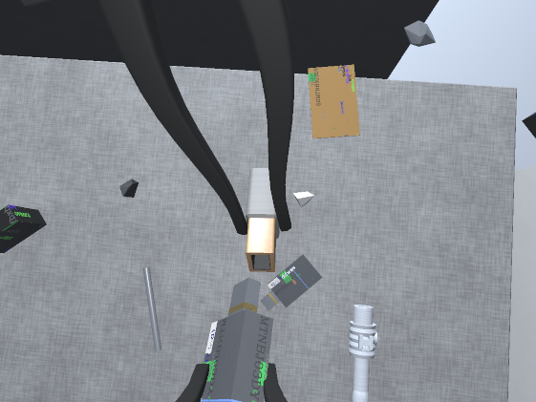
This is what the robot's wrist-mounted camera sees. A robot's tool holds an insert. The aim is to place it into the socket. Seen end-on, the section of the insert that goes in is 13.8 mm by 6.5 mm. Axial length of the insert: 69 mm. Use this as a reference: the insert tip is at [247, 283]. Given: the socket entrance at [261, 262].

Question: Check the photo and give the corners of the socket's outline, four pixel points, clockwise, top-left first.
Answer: [251, 255], [268, 255], [269, 269], [254, 269]
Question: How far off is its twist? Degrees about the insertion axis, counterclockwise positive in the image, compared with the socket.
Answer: -36
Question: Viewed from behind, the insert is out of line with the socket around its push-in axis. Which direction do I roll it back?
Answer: Counterclockwise
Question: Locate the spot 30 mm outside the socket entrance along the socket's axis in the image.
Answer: [257, 327]
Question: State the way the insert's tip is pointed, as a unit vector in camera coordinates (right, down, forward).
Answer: [0.15, -0.83, 0.54]
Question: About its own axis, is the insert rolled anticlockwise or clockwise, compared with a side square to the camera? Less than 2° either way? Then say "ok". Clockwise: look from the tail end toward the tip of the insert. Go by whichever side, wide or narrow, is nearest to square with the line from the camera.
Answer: Clockwise
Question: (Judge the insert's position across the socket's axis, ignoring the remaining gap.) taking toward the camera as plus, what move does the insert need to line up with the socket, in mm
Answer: +2.8 mm
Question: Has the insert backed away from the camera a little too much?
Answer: Yes
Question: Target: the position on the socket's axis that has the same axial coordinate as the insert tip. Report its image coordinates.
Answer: [259, 281]
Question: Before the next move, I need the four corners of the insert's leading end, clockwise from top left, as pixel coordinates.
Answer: [234, 285], [248, 277], [260, 281], [245, 289]
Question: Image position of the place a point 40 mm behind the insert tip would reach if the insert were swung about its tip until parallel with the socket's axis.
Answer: [239, 378]
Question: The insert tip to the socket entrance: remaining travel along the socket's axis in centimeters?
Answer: 0.95 cm
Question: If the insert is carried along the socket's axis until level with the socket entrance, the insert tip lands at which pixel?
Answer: [248, 264]
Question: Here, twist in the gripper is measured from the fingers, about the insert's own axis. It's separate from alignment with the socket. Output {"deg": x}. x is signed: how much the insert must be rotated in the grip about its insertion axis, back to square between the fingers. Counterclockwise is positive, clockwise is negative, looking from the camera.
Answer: {"deg": 31}
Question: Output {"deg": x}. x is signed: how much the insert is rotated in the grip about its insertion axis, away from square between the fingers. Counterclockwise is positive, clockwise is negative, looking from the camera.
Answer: {"deg": -31}
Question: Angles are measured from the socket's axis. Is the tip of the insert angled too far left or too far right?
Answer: Too far right
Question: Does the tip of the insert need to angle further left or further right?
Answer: Further left
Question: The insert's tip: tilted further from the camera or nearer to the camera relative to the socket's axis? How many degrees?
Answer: Nearer, 1°
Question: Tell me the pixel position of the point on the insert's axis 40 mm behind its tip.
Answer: [231, 377]
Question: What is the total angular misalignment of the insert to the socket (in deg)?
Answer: 5°
